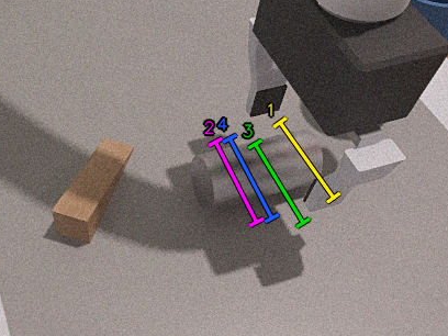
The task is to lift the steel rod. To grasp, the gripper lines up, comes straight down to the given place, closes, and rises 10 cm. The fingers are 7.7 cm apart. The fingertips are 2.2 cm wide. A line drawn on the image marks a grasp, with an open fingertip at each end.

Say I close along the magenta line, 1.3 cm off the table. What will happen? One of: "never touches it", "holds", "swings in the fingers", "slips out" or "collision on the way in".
holds
